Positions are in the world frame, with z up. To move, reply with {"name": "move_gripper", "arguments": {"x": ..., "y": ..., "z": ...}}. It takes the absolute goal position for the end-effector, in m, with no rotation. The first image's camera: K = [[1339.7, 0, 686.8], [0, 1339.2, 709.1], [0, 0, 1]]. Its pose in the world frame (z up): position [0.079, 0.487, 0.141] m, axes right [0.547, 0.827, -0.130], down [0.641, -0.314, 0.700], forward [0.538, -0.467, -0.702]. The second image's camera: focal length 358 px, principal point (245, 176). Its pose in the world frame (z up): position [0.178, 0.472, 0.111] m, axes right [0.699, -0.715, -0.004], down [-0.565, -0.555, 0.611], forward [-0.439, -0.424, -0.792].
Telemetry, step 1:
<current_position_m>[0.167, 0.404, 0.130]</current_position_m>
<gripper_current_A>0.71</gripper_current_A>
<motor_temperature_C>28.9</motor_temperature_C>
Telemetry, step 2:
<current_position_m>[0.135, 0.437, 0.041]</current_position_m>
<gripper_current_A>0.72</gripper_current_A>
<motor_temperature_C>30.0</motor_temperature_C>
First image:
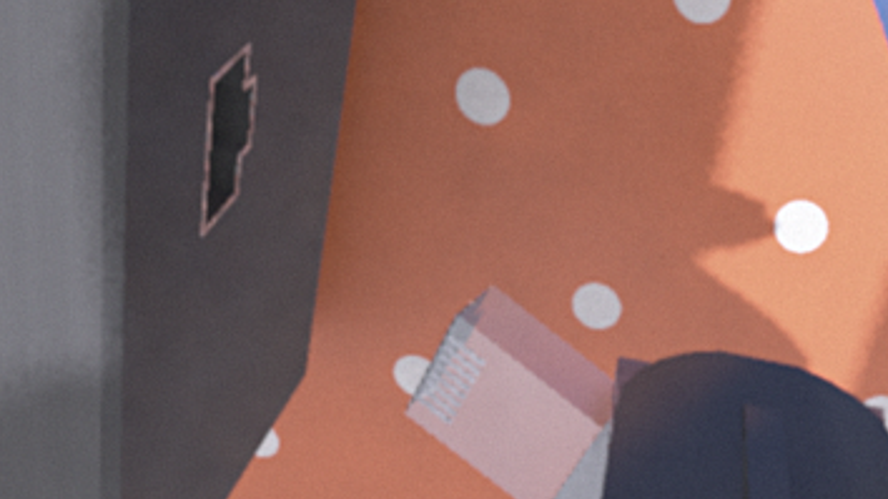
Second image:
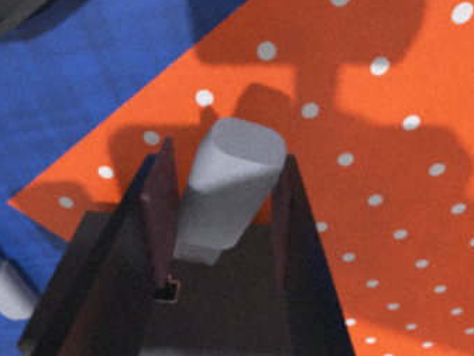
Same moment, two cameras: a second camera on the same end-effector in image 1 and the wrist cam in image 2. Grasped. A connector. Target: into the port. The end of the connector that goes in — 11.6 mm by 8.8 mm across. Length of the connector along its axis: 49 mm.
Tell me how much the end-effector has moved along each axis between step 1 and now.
[-0.032, 0.033, -0.089]

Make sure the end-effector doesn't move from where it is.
{"name": "move_gripper", "arguments": {"x": 0.135, "y": 0.437, "z": 0.041}}

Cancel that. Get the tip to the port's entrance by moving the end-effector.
{"name": "move_gripper", "arguments": {"x": 0.112, "y": 0.434, "z": 0.041}}

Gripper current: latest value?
0.72 A
